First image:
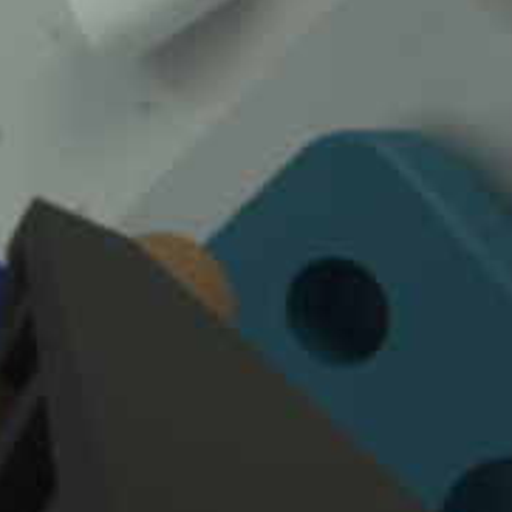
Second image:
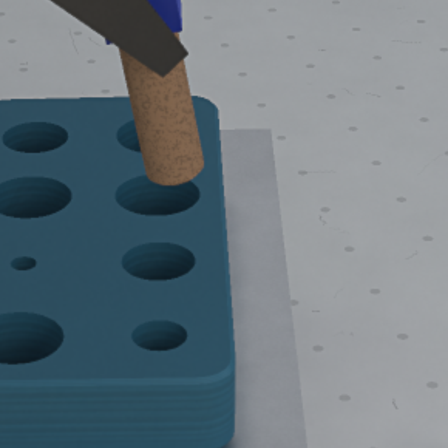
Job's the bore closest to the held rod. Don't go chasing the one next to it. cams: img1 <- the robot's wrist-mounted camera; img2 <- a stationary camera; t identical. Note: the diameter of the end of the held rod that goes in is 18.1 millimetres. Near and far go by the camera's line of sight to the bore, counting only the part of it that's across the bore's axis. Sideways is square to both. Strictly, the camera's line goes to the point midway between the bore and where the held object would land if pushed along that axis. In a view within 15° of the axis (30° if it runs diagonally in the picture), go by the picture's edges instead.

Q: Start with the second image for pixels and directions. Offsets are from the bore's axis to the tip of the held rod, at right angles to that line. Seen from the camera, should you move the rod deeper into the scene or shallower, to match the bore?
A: Deeper
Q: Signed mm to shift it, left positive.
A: 5.7 mm
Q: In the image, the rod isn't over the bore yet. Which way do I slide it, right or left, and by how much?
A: Left, 5.7 mm
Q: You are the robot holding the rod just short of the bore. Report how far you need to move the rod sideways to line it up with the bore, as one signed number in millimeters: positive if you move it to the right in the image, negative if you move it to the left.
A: -5.7 mm
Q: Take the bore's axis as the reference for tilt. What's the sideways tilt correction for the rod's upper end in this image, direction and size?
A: Right, 10°
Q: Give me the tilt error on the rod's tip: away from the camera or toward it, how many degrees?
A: Away from the camera, 5°
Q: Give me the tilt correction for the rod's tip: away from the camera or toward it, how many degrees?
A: Toward the camera, 5°
